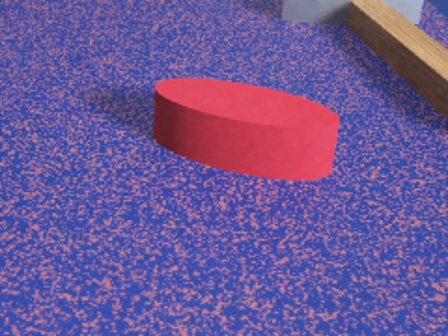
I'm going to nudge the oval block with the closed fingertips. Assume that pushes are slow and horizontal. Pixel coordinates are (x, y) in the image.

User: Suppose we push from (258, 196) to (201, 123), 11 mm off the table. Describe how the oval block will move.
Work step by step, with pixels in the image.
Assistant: In the image, it goes mostly up.
The center of mass is at (240, 126).
The push's line passes left of the center of mass.
Pushing up, left of the center of mass, turns it clockwise.
Answer: It slides, and turns clockwise by about 30° (seen from above).
